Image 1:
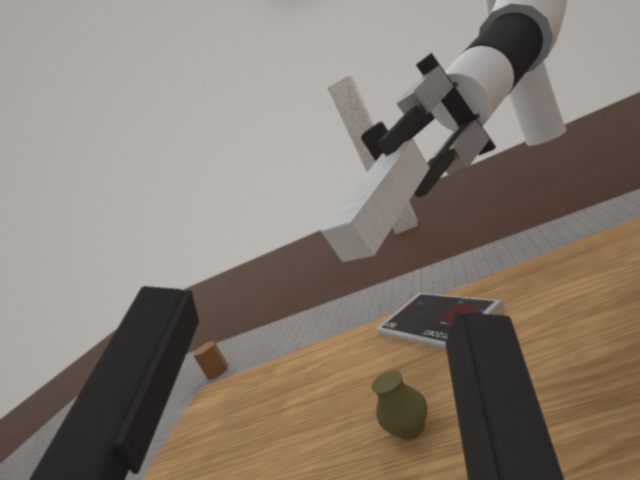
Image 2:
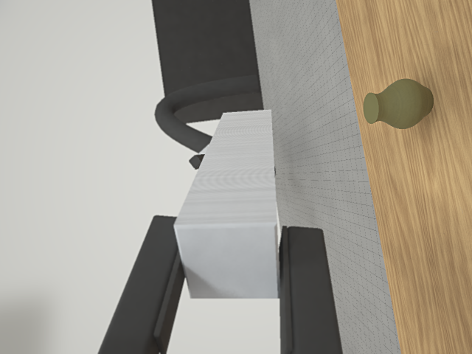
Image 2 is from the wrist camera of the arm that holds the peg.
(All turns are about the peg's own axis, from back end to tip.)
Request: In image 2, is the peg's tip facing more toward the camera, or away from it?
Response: Away
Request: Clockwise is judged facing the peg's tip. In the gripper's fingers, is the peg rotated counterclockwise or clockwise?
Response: Clockwise
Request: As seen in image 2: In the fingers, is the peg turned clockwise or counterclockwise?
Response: Counterclockwise
